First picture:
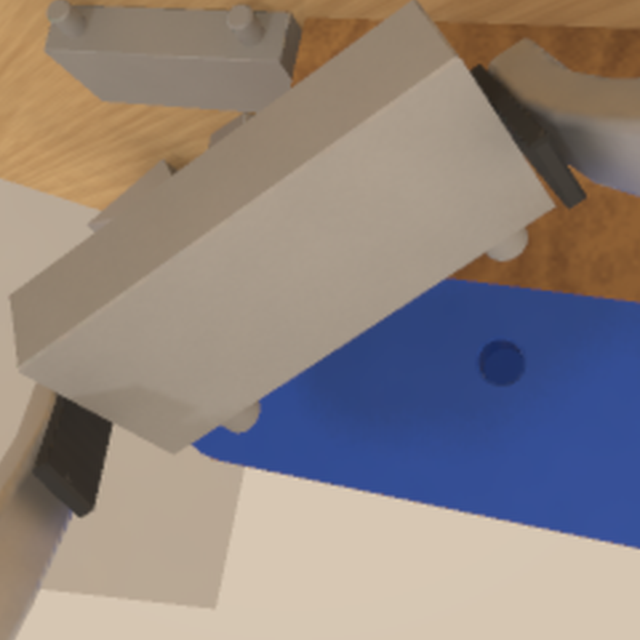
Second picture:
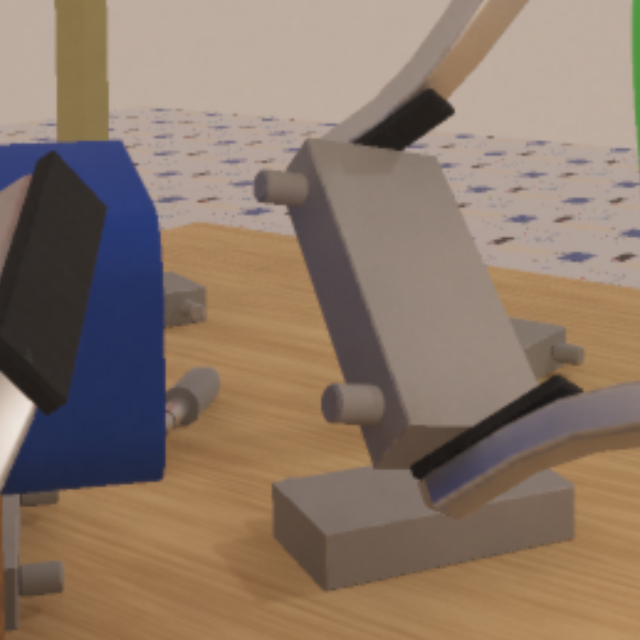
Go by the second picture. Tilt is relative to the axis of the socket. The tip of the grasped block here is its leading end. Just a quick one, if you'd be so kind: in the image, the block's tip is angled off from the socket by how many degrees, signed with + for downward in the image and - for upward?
-6.9°
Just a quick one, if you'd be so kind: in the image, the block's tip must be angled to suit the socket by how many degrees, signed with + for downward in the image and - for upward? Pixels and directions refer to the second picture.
+6.9°
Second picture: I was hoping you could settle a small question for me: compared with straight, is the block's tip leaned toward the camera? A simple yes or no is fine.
Yes
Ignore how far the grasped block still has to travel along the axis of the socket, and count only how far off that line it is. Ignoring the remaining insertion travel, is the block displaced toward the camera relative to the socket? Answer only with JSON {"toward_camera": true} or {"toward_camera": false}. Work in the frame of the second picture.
{"toward_camera": true}
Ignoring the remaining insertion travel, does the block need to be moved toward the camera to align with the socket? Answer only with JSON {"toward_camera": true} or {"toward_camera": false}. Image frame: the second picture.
{"toward_camera": false}
